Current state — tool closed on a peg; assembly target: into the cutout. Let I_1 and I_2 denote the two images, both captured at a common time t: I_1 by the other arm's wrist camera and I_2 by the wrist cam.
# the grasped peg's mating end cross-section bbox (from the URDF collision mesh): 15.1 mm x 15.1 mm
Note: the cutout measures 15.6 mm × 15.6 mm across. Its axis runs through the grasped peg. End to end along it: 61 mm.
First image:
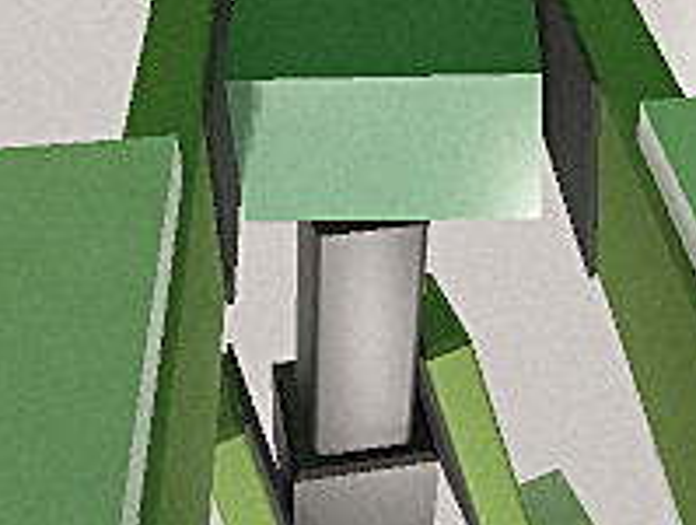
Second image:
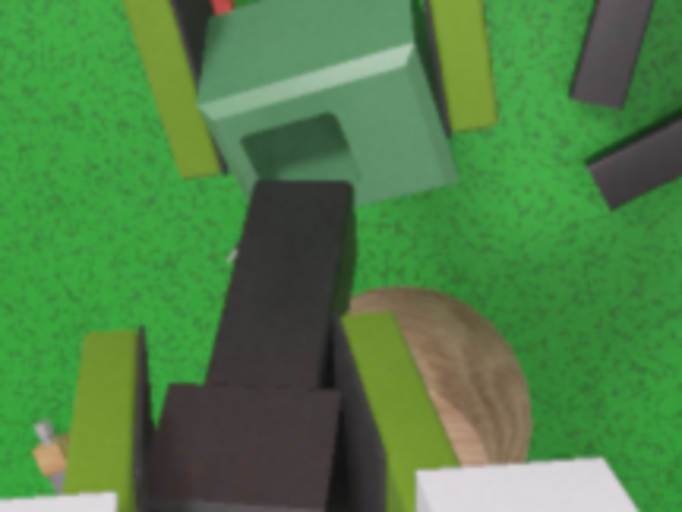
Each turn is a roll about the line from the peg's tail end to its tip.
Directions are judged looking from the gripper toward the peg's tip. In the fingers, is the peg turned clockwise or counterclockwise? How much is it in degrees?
5.5° counterclockwise
